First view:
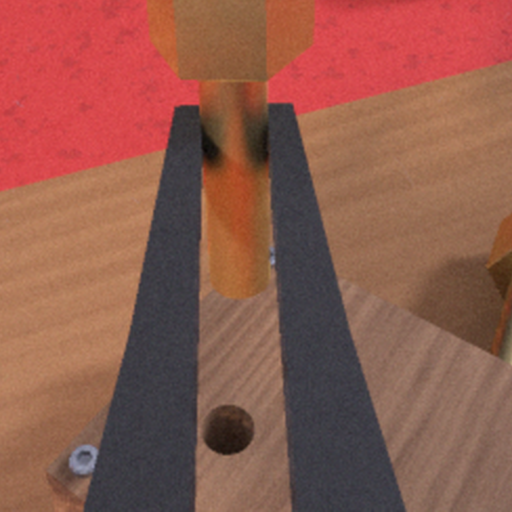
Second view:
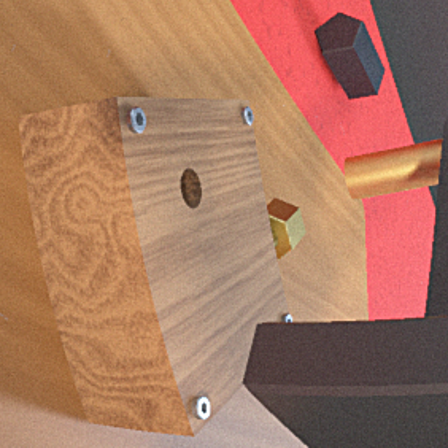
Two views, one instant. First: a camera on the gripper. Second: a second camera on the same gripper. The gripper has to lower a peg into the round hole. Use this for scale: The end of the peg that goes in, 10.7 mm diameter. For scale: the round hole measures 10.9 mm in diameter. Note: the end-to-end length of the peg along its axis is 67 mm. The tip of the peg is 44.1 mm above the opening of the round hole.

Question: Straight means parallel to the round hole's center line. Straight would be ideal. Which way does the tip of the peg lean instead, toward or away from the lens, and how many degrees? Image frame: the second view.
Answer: Toward the lens, 3°
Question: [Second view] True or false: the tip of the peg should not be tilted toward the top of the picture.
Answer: False
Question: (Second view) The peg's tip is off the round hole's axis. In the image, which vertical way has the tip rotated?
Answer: Down
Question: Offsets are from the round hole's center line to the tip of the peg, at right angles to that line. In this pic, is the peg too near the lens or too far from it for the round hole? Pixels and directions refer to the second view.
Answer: Too far
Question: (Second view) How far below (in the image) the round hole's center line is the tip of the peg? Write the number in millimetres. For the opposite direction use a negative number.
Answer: 2.6
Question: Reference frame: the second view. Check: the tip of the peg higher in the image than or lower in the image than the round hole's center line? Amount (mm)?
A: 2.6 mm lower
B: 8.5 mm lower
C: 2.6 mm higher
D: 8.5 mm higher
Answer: A
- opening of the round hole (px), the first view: (227, 429)
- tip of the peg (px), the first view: (240, 276)
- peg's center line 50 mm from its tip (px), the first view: (230, 25)
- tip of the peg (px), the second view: (350, 178)
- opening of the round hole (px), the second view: (191, 188)
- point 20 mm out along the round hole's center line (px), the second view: (257, 180)
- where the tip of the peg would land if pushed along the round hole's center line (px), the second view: (196, 197)
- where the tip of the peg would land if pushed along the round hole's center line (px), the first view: (244, 428)
